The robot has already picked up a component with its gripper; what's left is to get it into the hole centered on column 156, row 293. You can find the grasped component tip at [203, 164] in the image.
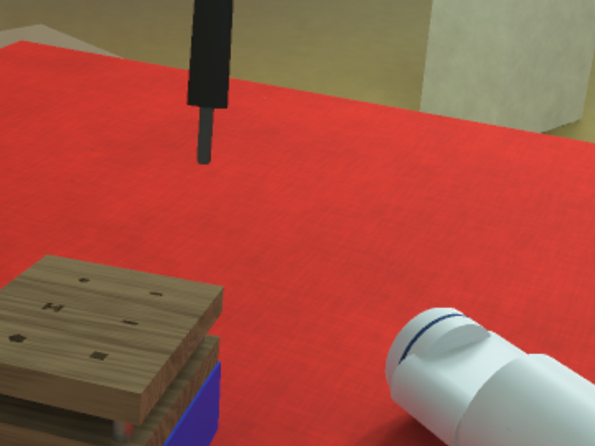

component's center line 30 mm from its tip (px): [210, 44]
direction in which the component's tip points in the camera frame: [-0.05, 0.97, 0.23]
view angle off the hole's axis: 67°
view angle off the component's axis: 77°
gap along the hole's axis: 36.1 mm
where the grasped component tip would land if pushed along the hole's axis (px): [193, 297]
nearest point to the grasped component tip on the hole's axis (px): [164, 160]

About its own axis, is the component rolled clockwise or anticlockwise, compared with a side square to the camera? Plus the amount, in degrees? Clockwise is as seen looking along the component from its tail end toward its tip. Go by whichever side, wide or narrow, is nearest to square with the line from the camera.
Can't tell exactly from this view: probably between 25° clockwise and 28° anticlockwise. I'd look again from closer, or from another side.

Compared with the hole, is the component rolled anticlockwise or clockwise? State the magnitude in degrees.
Can't tell exactly from this view: somewhere between 42° clockwise and 10° anticlockwise. A closer look or another angle would help.

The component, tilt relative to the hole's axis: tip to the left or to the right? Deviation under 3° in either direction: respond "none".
none

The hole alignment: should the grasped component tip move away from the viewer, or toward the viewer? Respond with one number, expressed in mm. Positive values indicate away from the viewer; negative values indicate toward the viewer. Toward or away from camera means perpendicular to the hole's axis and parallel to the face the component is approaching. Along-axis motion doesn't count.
0.8

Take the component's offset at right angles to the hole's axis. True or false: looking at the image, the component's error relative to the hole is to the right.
True

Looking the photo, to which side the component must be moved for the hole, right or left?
Left

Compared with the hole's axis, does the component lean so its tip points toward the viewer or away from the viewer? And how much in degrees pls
toward, 2°
